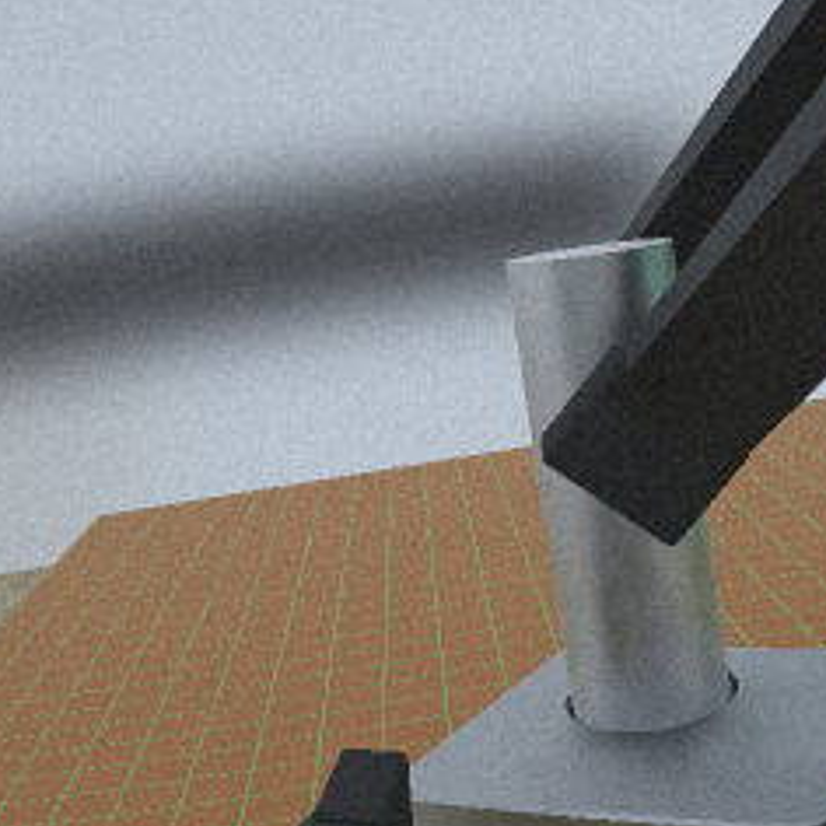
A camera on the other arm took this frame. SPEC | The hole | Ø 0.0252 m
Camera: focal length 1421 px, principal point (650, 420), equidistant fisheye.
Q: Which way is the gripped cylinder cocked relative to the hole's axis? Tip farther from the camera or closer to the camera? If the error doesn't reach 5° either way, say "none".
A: none
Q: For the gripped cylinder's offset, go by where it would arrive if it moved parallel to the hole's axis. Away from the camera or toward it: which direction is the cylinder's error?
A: Toward the camera.
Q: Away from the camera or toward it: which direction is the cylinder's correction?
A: Away from the camera.
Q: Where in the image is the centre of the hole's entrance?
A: (651, 693)
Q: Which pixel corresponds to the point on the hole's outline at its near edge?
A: (656, 726)
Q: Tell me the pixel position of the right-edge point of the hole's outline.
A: (738, 681)
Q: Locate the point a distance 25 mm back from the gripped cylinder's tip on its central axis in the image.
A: (627, 528)
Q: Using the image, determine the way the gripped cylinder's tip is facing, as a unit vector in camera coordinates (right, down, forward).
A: [0.13, 0.98, 0.18]
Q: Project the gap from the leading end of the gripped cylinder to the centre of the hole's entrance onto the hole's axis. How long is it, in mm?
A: 1.2 mm
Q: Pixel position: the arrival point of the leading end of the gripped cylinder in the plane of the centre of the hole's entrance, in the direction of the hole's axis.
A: (653, 708)
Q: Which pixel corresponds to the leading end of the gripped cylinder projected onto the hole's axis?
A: (650, 686)
